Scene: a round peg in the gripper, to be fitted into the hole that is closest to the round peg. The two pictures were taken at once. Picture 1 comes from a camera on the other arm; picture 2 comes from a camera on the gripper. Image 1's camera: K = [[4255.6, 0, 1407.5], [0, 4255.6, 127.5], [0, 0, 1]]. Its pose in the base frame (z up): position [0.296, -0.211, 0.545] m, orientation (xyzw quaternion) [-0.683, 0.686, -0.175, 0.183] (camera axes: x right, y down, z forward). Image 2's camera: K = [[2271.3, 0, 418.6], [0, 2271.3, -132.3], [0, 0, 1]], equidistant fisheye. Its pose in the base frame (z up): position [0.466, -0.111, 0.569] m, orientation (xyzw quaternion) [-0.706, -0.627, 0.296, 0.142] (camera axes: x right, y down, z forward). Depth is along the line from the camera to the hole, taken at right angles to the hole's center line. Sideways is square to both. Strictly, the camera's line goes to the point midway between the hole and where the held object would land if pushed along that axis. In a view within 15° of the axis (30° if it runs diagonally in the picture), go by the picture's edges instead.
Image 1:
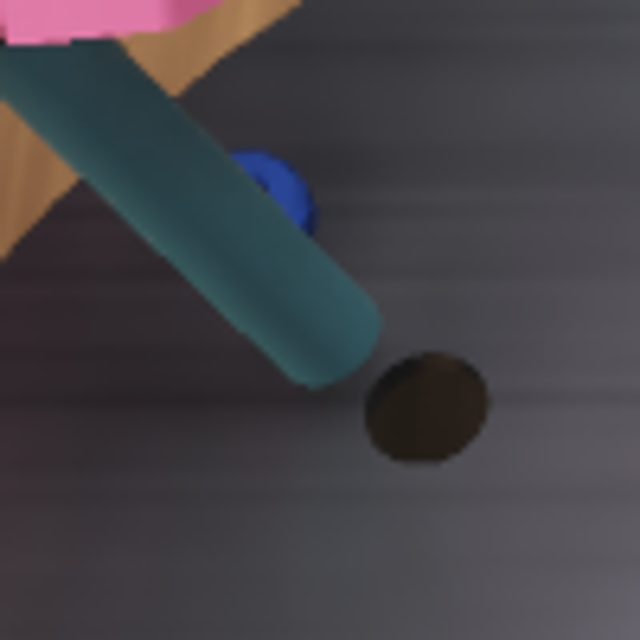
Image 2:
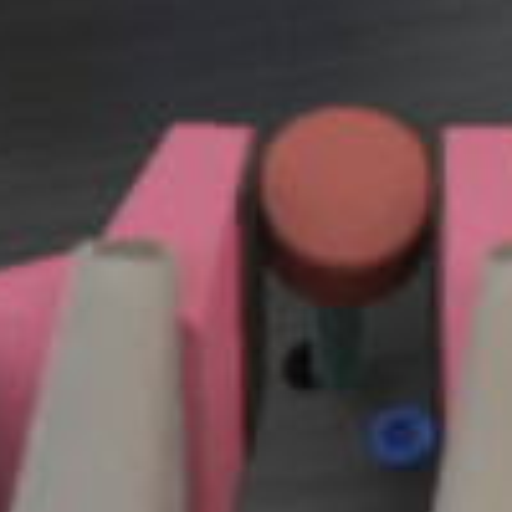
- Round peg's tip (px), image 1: (332, 340)
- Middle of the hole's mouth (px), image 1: (426, 408)
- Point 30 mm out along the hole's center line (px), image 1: (256, 64)
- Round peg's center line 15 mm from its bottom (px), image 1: (150, 160)
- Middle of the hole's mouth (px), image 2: (308, 365)
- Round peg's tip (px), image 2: (338, 367)
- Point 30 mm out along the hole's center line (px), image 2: (209, 227)
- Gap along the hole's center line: 3 mm
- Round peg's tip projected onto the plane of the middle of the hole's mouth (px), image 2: (346, 379)
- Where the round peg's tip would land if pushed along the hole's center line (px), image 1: (347, 368)
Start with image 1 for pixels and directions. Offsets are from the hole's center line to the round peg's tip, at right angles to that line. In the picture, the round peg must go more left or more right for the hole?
More right
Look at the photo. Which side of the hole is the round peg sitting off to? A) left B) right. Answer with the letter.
A
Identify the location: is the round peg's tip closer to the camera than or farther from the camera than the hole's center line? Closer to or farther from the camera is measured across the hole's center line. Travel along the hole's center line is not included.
Farther
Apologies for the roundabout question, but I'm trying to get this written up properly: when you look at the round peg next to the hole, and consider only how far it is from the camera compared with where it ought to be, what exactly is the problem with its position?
It's too far from the camera
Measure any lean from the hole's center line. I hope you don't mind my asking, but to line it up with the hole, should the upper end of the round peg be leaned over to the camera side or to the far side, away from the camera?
Camera side
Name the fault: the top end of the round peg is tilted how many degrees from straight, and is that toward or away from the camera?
12 degrees away from the camera
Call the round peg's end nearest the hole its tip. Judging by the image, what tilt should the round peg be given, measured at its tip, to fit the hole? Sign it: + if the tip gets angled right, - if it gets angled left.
-12°
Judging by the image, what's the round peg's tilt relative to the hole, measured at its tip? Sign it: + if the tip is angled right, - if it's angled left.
12°
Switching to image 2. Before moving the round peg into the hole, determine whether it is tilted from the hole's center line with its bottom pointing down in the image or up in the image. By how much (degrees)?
3 degrees up
